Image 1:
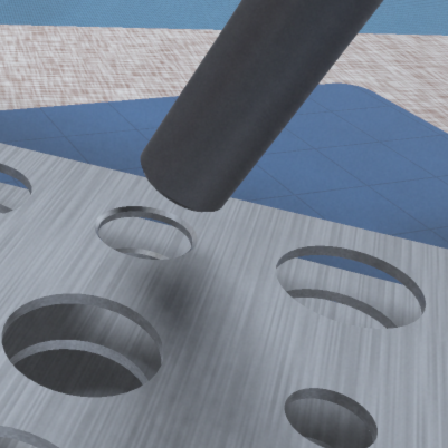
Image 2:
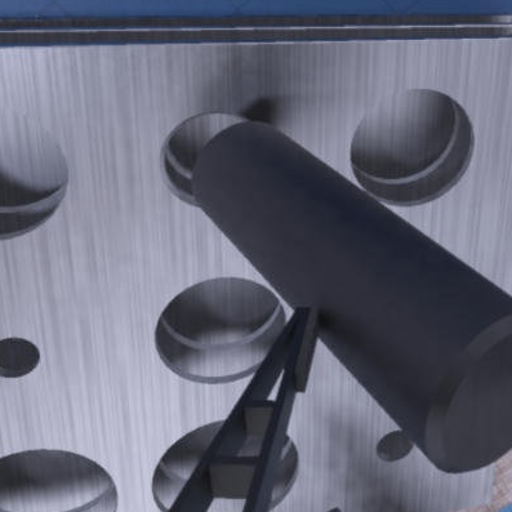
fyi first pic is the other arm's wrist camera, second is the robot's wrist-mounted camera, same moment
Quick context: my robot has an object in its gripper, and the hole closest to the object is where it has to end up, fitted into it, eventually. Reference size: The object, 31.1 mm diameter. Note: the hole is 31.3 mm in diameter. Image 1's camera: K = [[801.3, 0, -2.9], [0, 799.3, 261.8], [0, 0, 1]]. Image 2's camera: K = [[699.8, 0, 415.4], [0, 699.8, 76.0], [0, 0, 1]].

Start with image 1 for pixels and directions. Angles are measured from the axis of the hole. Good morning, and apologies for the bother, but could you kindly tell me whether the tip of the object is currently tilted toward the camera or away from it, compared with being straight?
Away

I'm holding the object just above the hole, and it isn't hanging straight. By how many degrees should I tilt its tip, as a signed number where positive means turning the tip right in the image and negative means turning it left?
22°

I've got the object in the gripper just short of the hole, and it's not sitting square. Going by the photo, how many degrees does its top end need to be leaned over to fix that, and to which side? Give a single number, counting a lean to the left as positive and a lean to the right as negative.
22°

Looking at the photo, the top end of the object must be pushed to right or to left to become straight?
left

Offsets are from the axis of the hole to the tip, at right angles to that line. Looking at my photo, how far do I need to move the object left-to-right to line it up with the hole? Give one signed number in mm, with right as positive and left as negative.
-7.8 mm

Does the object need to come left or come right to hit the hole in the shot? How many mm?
Left, 7.8 mm

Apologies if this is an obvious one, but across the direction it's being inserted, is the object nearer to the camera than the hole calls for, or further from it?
further

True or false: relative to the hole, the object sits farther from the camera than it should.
True

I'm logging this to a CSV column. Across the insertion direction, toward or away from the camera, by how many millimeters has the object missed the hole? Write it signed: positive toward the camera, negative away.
-4.1
